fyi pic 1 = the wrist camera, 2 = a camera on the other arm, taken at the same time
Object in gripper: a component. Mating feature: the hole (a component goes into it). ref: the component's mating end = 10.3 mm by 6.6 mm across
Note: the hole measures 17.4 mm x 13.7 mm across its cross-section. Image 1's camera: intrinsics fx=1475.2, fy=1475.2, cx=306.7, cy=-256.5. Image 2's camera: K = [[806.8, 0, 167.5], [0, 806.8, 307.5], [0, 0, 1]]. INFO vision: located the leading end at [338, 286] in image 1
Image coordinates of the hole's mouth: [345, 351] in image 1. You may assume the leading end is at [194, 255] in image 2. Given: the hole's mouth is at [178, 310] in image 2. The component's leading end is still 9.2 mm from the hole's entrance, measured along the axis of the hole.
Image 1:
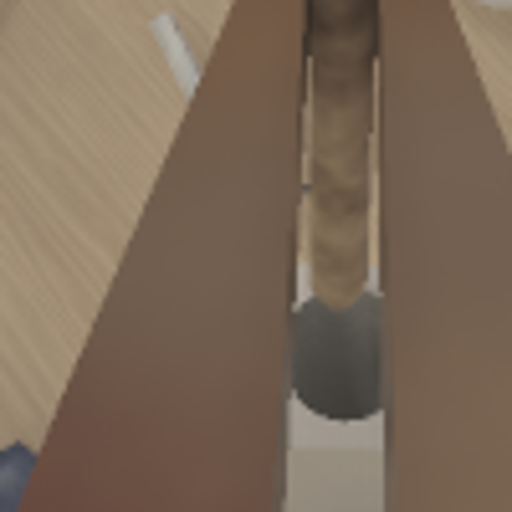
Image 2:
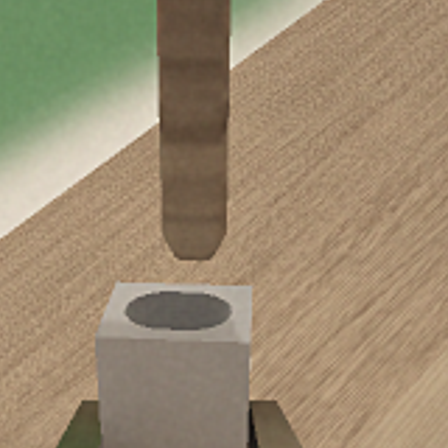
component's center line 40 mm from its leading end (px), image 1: [341, 50]
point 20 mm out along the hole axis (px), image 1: [346, 248]
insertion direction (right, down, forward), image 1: [0.01, 0.81, 0.59]
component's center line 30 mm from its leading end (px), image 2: [193, 60]
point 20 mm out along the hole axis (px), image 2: [176, 192]
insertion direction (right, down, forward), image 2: [0.02, 0.89, 0.45]
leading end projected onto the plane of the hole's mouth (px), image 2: [194, 308]
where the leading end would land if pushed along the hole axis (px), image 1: [337, 331]
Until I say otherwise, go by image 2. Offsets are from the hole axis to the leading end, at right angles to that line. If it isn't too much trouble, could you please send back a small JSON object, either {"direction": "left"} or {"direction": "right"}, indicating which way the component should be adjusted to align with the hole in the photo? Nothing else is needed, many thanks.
{"direction": "left"}
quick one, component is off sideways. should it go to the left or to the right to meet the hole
to the left
